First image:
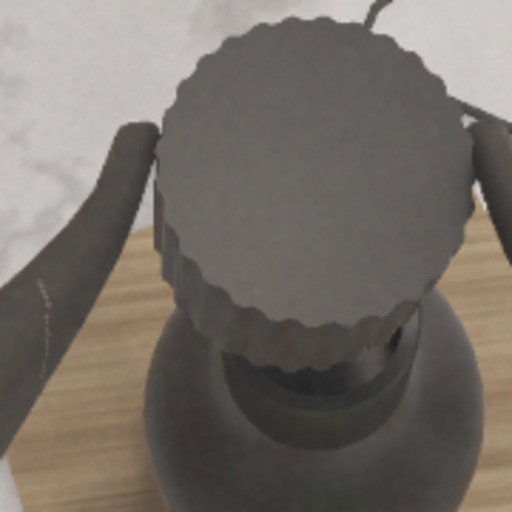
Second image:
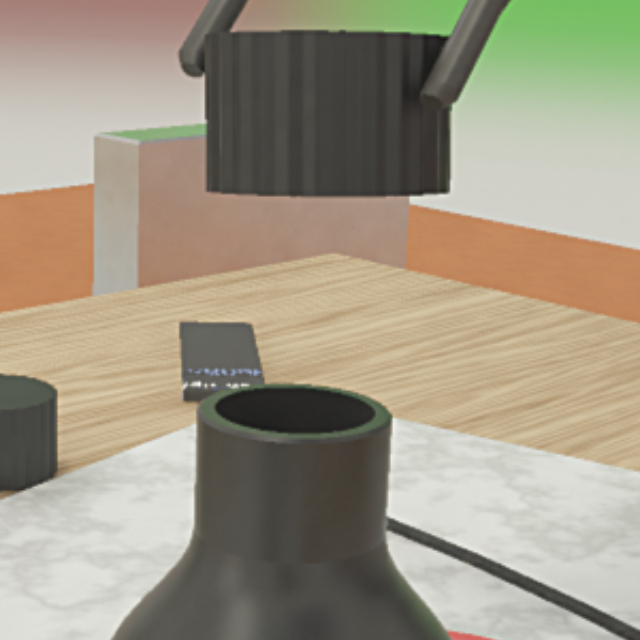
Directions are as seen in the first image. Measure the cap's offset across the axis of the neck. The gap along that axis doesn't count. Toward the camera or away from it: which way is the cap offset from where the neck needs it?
Toward
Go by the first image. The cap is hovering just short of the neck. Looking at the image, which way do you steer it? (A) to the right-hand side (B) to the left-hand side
A
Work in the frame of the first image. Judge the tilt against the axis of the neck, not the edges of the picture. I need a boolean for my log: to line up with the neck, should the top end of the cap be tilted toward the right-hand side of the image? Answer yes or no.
no
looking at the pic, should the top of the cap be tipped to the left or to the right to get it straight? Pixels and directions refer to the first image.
left
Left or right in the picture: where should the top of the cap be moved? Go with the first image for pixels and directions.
Left
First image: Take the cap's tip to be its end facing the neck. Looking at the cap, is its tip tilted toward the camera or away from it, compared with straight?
away
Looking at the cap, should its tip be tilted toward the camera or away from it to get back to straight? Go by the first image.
toward
